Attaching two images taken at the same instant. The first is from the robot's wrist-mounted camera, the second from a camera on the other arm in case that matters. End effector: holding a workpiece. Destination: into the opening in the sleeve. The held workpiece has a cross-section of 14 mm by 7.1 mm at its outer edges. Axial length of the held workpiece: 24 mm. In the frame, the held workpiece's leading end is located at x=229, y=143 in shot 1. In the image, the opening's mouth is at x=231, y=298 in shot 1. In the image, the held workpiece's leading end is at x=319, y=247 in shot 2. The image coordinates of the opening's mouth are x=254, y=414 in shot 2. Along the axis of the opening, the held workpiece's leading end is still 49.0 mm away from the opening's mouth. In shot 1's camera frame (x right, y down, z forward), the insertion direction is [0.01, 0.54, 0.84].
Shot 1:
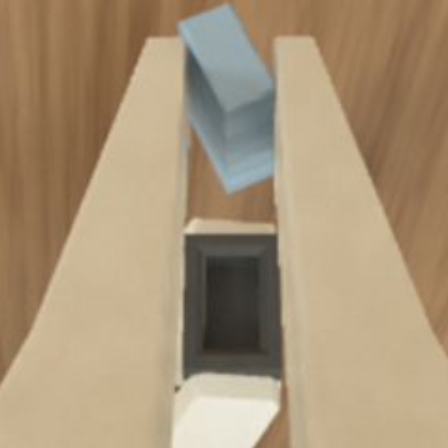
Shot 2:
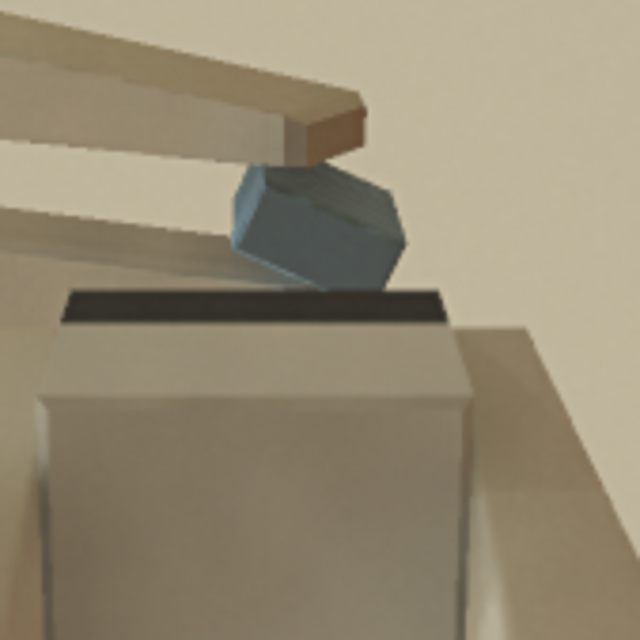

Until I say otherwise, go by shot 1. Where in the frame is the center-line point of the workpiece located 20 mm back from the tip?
x=227, y=70
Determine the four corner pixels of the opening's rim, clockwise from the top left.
x=204, y=253, x=258, y=253, x=260, y=346, x=203, y=346
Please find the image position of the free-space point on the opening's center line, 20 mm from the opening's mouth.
x=231, y=257
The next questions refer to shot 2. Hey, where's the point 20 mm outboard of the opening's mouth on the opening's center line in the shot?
x=254, y=333
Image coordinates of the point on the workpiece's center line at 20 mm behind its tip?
x=313, y=202
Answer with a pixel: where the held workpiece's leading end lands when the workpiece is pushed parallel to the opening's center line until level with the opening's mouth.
x=340, y=418
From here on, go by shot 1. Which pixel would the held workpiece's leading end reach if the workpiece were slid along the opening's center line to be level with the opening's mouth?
x=230, y=267
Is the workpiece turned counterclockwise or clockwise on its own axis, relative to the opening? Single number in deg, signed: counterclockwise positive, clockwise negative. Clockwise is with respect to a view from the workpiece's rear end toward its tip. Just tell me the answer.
+25
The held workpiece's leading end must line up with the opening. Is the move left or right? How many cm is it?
right, 0.03 cm
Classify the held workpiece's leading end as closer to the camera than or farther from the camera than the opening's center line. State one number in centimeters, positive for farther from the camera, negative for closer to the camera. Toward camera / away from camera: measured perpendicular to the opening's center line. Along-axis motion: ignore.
+0.57
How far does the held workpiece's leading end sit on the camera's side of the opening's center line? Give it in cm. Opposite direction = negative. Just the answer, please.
-0.57
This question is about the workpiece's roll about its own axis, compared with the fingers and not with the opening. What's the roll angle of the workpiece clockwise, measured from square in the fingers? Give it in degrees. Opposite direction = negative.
-25
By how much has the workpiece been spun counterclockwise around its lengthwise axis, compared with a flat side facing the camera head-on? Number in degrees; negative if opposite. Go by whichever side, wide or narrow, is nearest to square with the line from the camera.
+23
